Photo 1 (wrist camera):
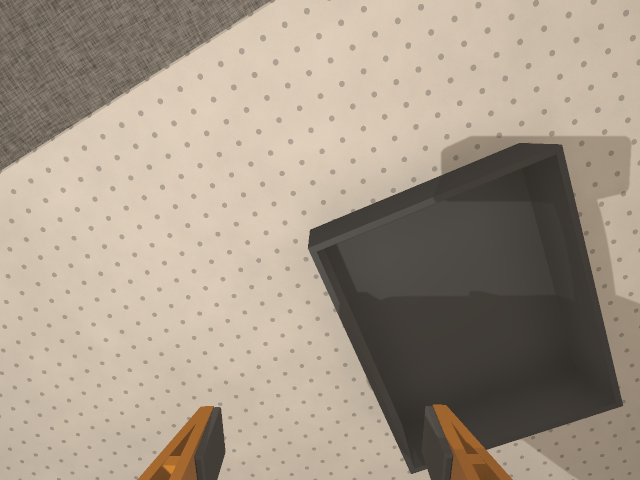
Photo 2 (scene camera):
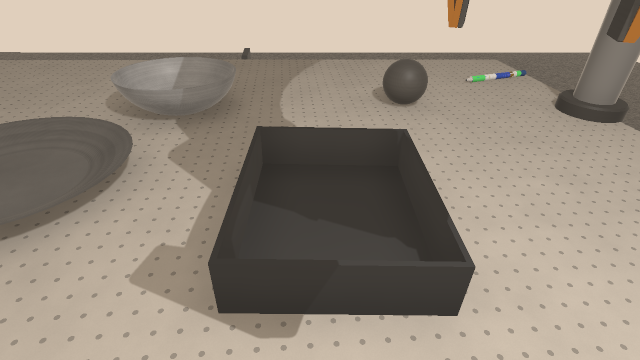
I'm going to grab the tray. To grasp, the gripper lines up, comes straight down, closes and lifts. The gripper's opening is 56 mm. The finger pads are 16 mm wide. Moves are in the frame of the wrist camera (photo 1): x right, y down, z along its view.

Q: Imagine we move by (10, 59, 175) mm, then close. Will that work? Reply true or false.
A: false

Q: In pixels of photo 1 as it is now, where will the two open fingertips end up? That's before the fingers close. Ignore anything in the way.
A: (297, 386) and (370, 386)

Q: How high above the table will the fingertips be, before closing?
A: 17 mm

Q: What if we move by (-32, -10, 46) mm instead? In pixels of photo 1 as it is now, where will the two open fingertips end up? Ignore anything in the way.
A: (174, 345) and (311, 344)

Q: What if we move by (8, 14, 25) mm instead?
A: (264, 430) and (424, 429)

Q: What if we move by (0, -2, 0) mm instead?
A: (223, 423) and (423, 422)

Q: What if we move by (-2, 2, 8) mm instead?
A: (224, 422) and (408, 421)

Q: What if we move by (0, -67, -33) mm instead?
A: (178, 166) and (472, 163)
